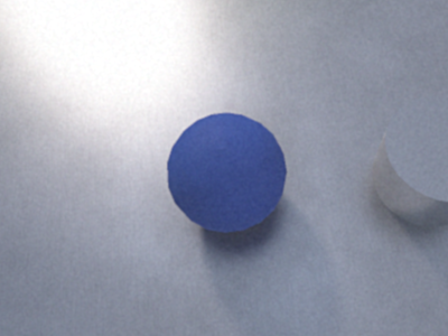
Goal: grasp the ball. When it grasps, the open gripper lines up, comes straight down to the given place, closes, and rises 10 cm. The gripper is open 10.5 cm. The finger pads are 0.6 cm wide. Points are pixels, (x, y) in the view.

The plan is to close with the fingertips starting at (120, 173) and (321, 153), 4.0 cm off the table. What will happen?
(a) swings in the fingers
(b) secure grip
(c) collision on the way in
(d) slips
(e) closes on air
b
